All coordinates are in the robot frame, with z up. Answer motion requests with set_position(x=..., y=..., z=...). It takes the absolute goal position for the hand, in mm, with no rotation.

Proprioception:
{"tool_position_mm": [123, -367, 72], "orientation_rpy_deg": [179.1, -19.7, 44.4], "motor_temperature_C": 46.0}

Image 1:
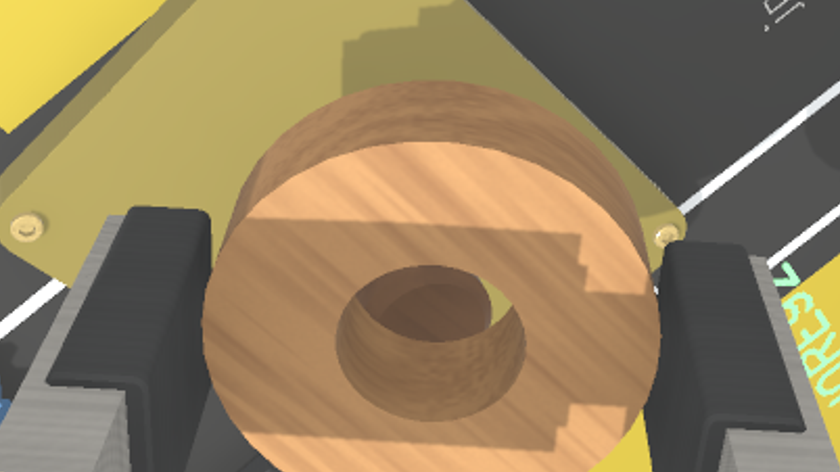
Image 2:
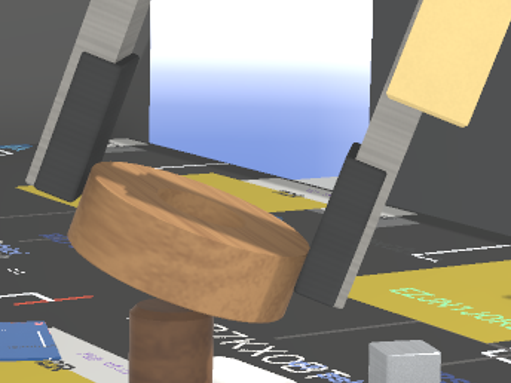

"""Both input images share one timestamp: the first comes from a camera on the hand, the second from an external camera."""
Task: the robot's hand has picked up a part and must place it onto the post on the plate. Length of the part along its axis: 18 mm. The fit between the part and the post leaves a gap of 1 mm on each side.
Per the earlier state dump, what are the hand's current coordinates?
[123, -367, 72]
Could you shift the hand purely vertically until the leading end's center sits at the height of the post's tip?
set_position(x=123, y=-367, z=59)
